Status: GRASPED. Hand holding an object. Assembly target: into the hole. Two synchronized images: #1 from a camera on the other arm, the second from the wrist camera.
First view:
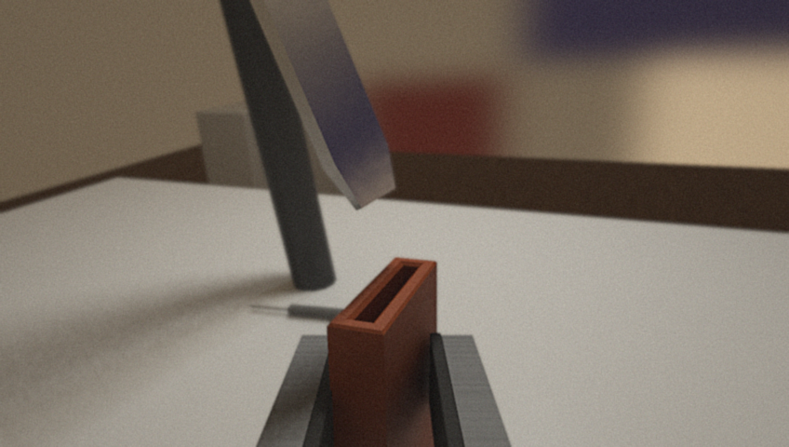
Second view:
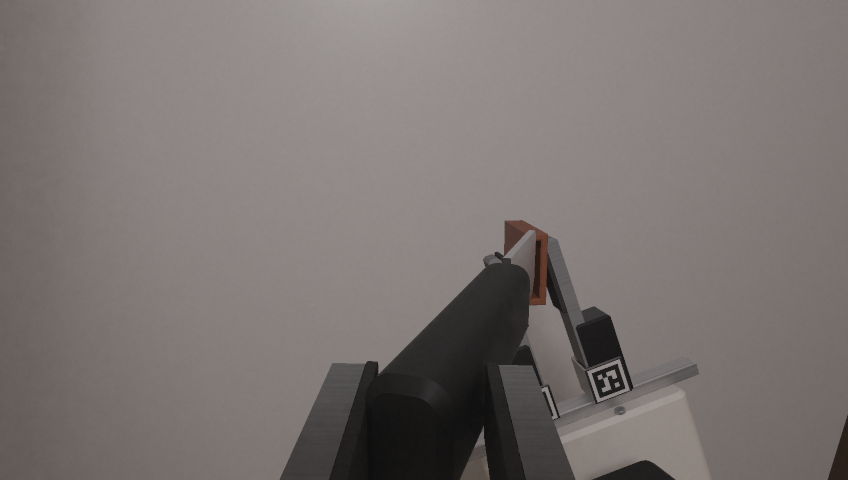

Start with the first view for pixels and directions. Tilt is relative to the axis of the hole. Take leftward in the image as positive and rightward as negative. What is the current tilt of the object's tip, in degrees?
-21.4°
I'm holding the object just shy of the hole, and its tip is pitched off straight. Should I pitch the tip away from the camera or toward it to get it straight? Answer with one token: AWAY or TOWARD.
AWAY
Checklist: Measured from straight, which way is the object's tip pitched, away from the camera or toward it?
The tip is pitched 8.5° toward the camera.
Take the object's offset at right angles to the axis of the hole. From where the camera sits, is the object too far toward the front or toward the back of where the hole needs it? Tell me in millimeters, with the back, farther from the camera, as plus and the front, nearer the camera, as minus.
+9 mm
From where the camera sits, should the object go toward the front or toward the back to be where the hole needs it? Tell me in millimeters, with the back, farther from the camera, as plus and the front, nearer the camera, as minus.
-9 mm
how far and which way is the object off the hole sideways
2 mm left
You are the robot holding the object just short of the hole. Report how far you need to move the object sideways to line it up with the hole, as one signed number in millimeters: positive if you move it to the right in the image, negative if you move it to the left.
+2 mm
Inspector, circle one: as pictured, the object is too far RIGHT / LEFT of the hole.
Left
